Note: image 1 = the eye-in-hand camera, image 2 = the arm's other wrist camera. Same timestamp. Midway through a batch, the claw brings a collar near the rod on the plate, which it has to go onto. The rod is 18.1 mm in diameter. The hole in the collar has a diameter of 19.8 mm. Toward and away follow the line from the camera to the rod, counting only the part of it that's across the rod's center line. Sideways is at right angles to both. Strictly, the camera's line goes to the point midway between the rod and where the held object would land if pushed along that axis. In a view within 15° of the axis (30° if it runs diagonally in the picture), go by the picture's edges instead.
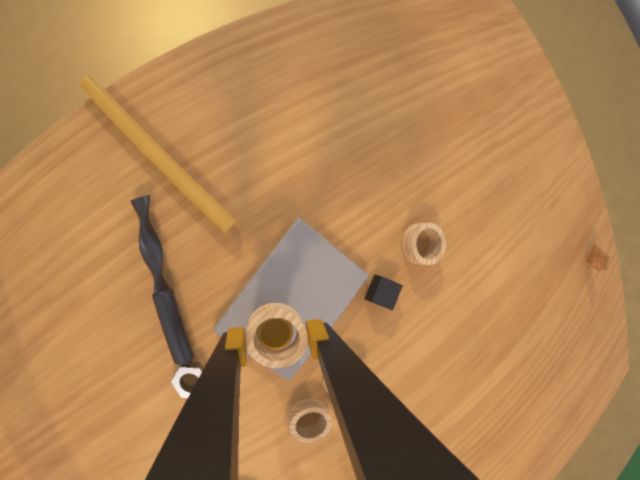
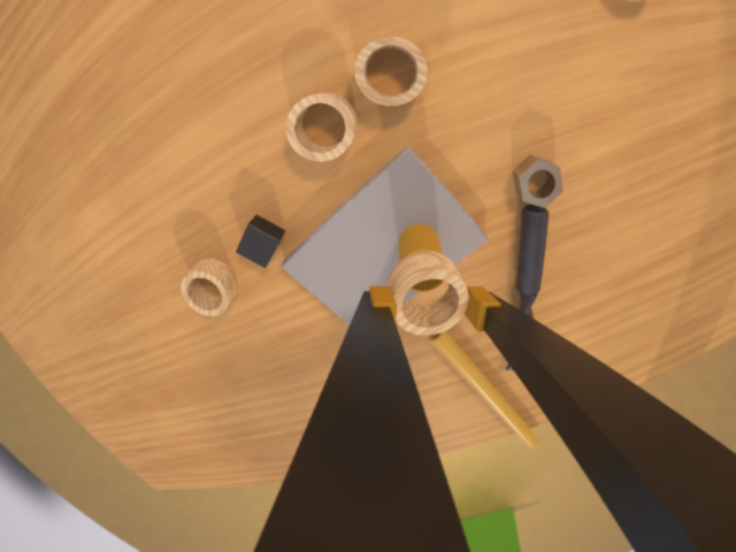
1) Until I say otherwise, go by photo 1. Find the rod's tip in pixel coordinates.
(275, 333)
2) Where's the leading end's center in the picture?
(275, 330)
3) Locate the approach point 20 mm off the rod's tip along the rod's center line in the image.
(282, 347)
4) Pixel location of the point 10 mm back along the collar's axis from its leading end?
(276, 337)
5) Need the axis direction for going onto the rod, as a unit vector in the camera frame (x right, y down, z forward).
[-0.27, -0.01, 0.96]
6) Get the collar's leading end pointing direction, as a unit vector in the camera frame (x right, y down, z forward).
[-0.16, -0.03, 0.99]
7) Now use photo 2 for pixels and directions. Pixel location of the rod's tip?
(423, 274)
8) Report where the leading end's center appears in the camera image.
(423, 283)
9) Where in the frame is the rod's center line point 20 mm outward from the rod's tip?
(427, 304)
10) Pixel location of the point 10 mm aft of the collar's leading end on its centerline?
(428, 298)
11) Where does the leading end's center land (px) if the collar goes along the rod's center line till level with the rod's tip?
(423, 279)
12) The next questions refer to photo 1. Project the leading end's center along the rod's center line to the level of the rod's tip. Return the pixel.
(274, 328)
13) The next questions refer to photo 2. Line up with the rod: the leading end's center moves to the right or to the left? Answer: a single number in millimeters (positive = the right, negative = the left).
+0.5
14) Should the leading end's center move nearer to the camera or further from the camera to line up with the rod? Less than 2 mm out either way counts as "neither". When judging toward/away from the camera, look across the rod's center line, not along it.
Nearer
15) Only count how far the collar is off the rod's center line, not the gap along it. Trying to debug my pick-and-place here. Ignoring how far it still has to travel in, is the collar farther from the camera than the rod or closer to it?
Farther
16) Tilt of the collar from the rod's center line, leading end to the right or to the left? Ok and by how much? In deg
Left, 6.4 deg
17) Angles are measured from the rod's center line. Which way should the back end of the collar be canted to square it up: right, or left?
It should be canted left.
